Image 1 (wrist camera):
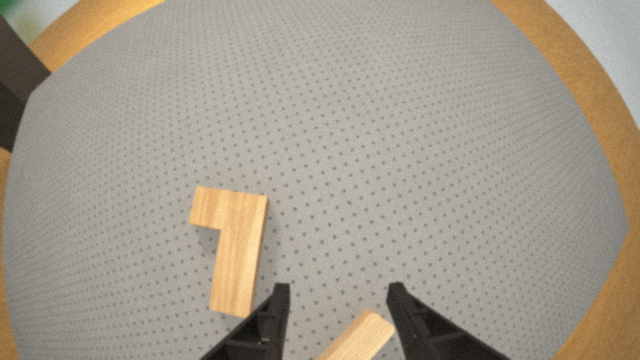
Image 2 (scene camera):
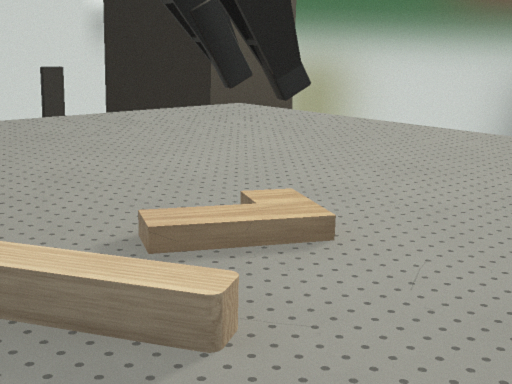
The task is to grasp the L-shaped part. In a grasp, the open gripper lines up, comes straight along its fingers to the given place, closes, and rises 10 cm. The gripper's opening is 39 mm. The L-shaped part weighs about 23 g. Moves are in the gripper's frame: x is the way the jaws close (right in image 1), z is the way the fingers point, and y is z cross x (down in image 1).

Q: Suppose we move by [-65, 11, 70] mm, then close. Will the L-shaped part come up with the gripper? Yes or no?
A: Yes

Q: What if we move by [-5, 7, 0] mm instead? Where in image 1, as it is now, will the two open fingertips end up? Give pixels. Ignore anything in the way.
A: [279, 306] and [373, 306]

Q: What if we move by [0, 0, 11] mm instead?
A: [293, 278] and [381, 278]
